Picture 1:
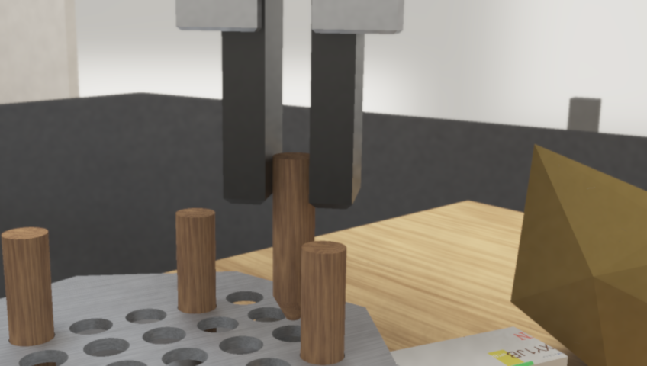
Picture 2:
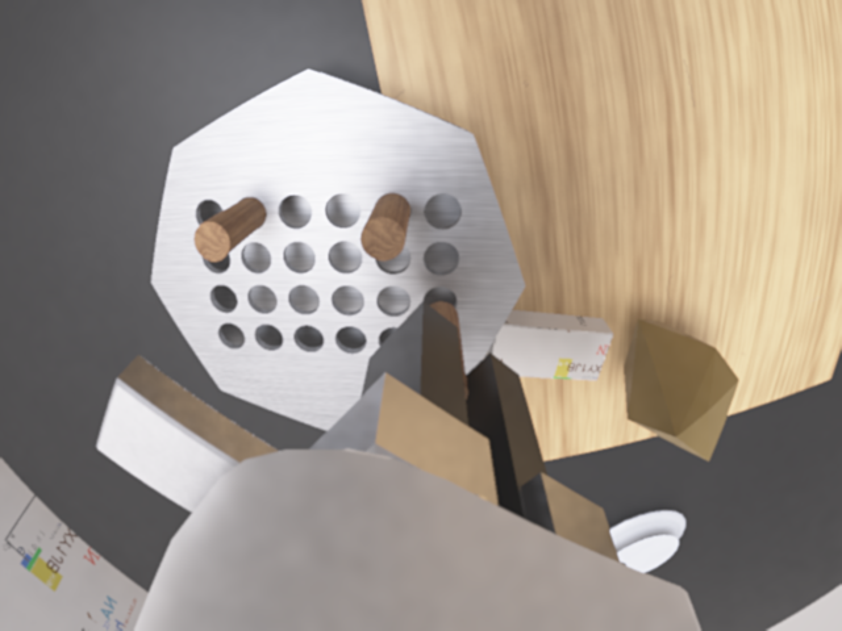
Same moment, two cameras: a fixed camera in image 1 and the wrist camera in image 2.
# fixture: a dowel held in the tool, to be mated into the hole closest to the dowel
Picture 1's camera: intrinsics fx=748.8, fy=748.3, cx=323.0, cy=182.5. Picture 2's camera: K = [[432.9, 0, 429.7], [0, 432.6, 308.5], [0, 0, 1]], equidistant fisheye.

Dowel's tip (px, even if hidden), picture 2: [440, 308]

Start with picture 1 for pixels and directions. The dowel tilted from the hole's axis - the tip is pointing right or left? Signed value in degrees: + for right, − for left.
0
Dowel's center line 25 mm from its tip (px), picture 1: [293, 239]
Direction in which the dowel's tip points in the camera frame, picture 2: [0.00, -0.45, 0.89]
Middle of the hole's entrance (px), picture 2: [439, 302]
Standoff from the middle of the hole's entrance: 5.1 mm
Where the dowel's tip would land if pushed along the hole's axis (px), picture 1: [293, 333]
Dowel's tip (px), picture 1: [293, 317]
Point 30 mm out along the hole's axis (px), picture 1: [294, 239]
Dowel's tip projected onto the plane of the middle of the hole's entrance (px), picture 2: [440, 302]
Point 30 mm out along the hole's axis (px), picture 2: [441, 344]
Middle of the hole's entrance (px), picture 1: [293, 333]
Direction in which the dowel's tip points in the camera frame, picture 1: [-0.01, 0.98, 0.20]

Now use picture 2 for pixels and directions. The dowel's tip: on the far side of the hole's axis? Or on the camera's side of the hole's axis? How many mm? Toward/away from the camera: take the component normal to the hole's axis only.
0.1 mm to the camera's side
